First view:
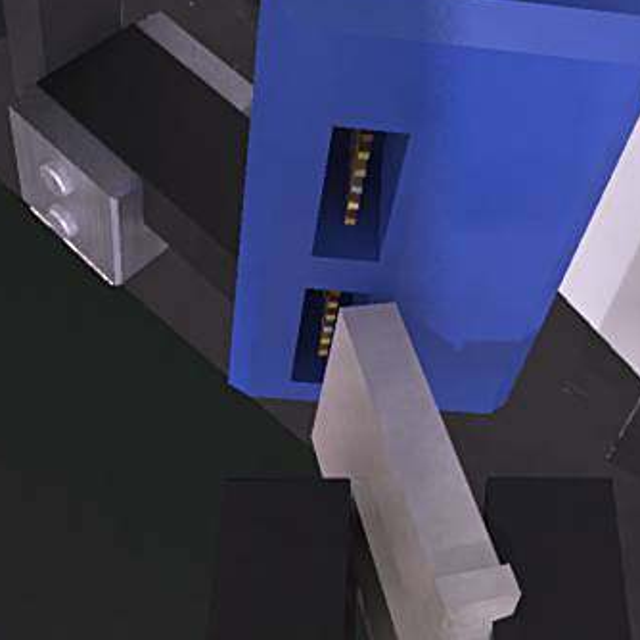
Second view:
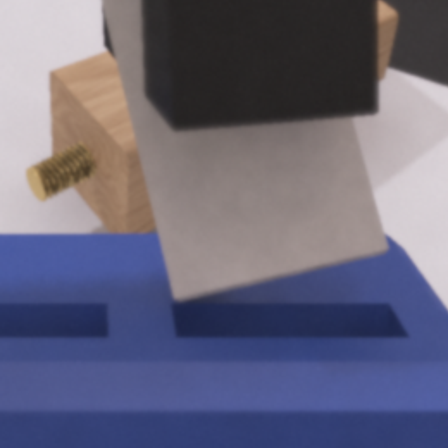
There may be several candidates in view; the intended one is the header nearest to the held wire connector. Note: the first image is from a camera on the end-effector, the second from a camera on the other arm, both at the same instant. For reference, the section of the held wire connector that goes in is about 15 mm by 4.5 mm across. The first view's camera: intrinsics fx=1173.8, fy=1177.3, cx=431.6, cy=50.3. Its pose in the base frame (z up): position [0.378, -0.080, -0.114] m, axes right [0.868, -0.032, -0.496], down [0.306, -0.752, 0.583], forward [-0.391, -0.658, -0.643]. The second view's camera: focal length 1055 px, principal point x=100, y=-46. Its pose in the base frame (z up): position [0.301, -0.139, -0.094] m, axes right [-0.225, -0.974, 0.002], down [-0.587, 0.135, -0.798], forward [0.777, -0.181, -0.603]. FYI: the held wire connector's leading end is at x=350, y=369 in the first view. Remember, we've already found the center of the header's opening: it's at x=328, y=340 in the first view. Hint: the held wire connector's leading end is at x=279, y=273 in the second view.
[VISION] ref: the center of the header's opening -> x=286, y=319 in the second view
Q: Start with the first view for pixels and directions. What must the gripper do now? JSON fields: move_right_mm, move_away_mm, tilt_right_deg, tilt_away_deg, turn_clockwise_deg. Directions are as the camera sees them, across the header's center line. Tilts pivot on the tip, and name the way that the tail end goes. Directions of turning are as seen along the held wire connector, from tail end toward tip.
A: {"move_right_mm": -2.0, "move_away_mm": 0.0, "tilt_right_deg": -17, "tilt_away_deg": 13, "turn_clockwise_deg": -4}
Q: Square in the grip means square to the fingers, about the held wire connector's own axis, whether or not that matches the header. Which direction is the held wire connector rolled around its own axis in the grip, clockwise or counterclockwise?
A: clockwise
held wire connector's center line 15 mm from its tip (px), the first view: x=406, y=532
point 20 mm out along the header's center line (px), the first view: x=312, y=597
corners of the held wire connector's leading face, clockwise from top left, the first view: x=338, y=305, x=394, y=299, x=362, y=427, x=310, y=434
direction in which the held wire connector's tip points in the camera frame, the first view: [-0.31, -0.56, 0.77]
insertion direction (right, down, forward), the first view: [0.00, -0.74, 0.67]
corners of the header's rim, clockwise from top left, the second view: x=170, y=303, x=389, y=303, x=409, y=337, x=175, y=337
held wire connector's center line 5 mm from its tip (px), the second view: x=261, y=202
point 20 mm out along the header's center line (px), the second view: x=292, y=34
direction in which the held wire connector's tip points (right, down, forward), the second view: [0.24, 0.96, -0.17]
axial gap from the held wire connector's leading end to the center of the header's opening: 2.5 mm
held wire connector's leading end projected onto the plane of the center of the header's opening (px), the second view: x=279, y=307
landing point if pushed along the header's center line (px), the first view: x=352, y=341
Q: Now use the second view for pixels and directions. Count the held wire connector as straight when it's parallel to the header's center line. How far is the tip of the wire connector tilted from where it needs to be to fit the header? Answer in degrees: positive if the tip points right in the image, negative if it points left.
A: +16.3°
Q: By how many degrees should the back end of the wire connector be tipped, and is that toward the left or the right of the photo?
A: 16.3°, toward the right.
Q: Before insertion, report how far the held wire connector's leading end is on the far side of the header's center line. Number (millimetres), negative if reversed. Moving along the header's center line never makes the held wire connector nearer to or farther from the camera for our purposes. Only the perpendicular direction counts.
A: 1.9
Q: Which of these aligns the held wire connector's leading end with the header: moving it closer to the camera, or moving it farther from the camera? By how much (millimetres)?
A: 1.9 mm closer
